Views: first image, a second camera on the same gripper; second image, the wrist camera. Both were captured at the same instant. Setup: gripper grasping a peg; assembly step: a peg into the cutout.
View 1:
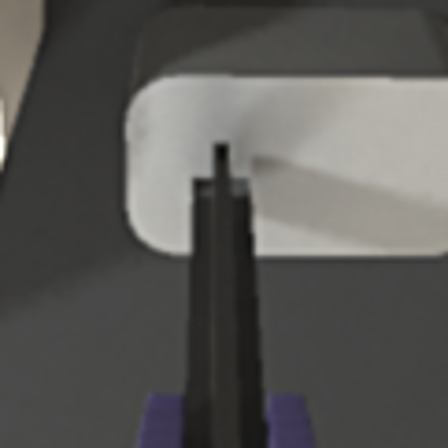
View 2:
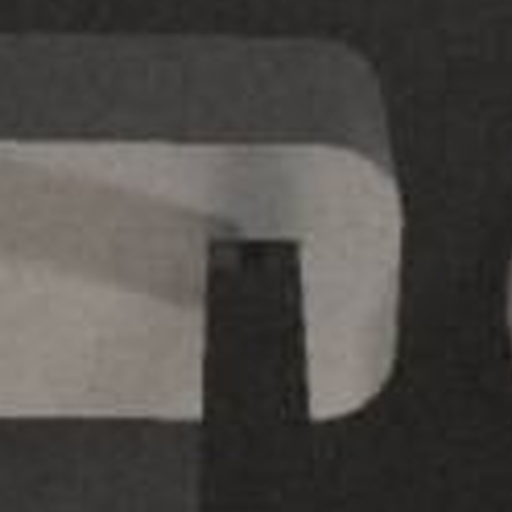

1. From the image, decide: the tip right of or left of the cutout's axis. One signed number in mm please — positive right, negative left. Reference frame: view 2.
0.0
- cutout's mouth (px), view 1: [221, 171]
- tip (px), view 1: [222, 186]
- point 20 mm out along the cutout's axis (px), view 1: [223, 225]
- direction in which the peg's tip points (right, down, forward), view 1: [-0.01, -0.46, 0.89]
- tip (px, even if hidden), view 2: [252, 305]
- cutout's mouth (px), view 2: [252, 283]
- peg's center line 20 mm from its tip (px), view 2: [254, 393]
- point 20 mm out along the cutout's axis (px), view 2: [253, 366]
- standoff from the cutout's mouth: 6.0 mm
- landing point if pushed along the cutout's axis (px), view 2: [252, 282]
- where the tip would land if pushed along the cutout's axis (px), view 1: [221, 171]
